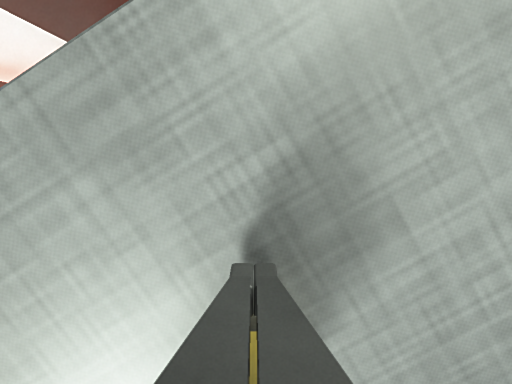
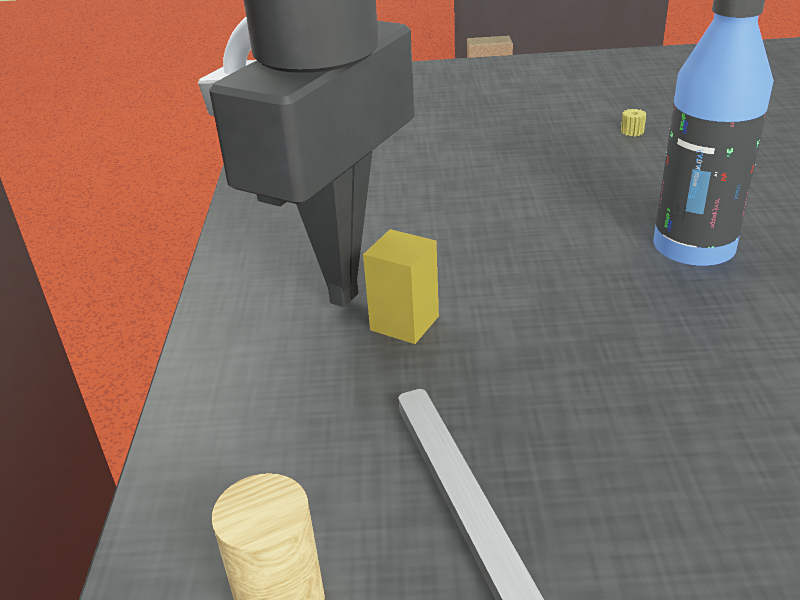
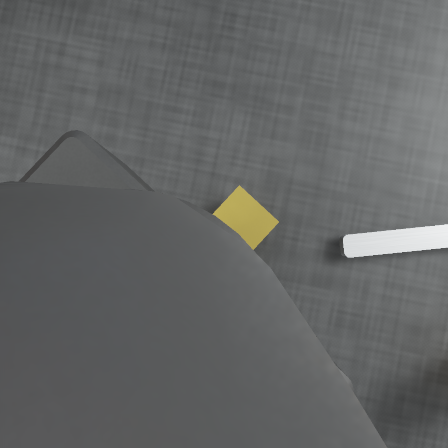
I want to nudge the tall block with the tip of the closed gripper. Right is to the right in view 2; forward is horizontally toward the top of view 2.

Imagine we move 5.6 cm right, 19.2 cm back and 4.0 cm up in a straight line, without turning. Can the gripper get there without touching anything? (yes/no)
no
